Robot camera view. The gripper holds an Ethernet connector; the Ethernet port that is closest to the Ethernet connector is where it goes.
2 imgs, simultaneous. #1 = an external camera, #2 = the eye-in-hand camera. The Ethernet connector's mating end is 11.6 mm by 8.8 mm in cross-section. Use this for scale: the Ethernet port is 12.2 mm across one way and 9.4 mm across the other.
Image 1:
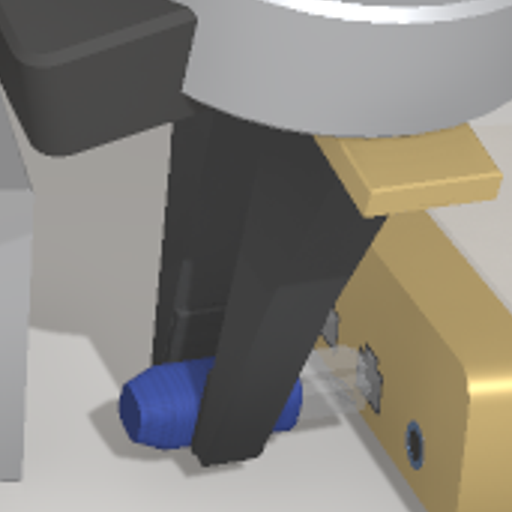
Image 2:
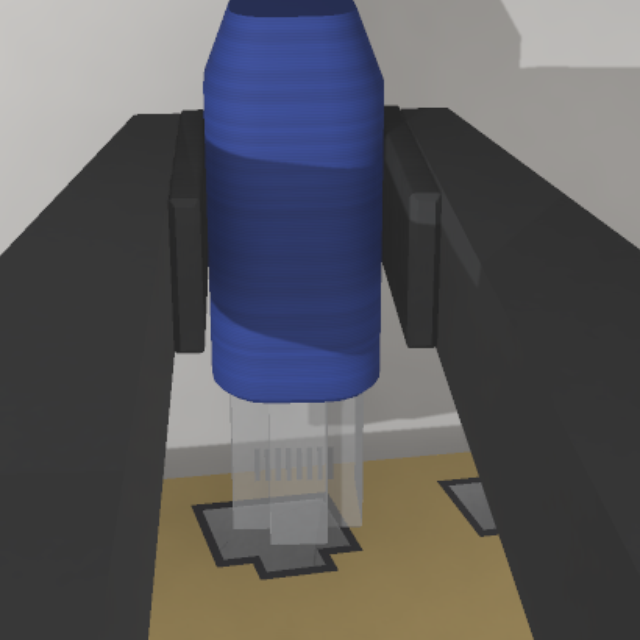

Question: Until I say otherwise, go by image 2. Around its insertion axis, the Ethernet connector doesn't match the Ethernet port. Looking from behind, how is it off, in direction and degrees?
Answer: Clockwise by 17°

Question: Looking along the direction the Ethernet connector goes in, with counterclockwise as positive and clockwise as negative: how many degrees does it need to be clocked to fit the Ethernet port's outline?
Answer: 17°

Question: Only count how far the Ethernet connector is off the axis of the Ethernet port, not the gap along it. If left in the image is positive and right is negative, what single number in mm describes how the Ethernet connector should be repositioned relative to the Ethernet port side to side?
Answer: +1.6 mm

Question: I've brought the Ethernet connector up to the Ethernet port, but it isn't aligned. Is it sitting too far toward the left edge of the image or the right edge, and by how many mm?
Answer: The right edge, 1.6 mm

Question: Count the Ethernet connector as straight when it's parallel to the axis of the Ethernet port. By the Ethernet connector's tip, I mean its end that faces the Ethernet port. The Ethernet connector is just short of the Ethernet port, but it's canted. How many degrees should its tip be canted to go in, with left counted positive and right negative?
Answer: +7°

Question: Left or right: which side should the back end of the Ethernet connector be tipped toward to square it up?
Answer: Right

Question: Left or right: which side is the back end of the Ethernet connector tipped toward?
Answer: Left

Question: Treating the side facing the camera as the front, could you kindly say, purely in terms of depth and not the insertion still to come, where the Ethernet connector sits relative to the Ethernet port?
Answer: Behind it

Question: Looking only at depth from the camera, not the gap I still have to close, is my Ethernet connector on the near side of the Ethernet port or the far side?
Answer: It's on the far side.

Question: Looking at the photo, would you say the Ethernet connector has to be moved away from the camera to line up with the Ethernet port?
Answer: No

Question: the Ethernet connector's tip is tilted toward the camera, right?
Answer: no

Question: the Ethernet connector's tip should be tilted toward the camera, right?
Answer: yes

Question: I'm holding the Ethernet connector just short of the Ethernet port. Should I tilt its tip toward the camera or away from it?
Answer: Toward the camera.
